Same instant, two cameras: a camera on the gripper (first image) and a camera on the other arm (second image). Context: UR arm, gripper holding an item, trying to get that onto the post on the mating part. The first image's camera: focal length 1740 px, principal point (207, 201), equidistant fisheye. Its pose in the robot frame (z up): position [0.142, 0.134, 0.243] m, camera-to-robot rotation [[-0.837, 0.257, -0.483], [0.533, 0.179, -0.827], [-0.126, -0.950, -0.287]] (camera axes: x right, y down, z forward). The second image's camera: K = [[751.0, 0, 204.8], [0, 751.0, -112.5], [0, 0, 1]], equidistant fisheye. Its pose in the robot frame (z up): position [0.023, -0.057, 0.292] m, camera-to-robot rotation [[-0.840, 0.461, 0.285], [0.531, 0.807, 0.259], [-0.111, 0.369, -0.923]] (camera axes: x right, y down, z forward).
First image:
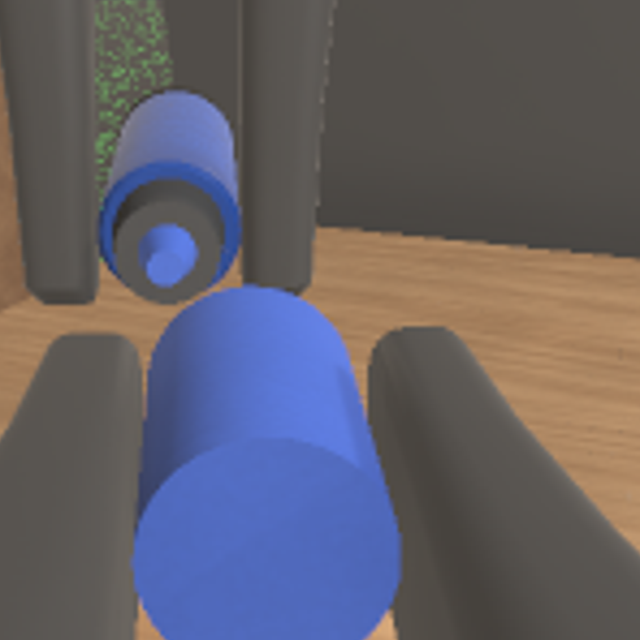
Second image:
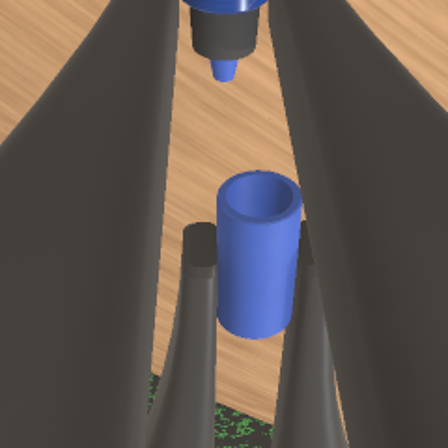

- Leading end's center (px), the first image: (249, 383)
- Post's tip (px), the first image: (165, 268)
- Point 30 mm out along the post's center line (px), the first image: (157, 365)
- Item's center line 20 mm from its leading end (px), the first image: (259, 478)
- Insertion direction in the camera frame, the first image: [0.00, -0.21, 0.98]
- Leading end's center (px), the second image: (259, 195)
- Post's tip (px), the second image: (223, 76)
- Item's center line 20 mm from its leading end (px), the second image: (256, 268)
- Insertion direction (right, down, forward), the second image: [0.00, -0.96, -0.29]
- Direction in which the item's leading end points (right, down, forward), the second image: [-0.01, -0.95, -0.30]
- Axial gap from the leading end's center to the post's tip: 27.7 mm
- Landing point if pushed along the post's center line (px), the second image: (265, 69)
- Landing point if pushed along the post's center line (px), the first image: (242, 291)
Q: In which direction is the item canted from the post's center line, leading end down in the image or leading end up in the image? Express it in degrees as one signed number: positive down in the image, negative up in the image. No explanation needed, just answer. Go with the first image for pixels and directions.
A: 0
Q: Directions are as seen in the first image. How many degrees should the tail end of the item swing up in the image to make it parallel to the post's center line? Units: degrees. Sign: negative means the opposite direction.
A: 0
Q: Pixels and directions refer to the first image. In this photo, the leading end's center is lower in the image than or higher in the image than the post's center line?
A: Lower
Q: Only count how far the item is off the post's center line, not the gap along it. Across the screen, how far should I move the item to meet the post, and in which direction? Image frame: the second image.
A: 6.9 mm to the left
